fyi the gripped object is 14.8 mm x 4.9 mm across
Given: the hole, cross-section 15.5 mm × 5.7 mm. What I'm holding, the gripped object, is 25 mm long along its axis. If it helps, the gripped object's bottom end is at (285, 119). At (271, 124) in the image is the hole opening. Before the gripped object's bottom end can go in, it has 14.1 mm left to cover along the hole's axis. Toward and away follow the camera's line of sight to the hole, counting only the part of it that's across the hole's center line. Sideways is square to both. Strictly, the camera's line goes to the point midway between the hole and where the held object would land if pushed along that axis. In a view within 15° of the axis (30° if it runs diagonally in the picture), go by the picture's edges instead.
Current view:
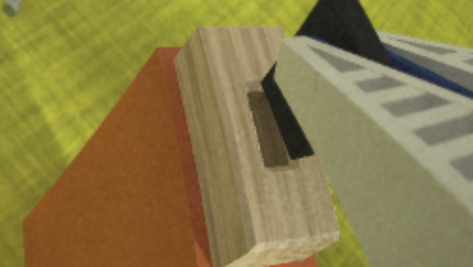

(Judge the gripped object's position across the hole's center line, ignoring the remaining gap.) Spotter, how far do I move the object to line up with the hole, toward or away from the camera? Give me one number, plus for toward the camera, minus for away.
-9.7 mm

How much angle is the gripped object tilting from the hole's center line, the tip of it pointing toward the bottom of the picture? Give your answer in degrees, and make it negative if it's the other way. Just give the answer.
4.6

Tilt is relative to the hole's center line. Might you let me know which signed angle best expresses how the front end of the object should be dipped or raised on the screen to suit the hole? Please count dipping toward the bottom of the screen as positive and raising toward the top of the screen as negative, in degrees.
-4.6°

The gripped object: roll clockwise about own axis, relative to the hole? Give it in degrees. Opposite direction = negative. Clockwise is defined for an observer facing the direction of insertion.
-5.2

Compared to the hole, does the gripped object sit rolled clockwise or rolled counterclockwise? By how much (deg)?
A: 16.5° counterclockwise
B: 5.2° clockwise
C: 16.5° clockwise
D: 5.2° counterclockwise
D

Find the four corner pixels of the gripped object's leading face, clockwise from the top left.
(261, 85), (279, 82), (309, 154), (290, 158)

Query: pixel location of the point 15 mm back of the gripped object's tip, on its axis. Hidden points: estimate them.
(330, 65)

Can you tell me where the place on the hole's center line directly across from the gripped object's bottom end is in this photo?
(312, 85)

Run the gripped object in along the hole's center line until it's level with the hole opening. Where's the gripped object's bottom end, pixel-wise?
(244, 156)
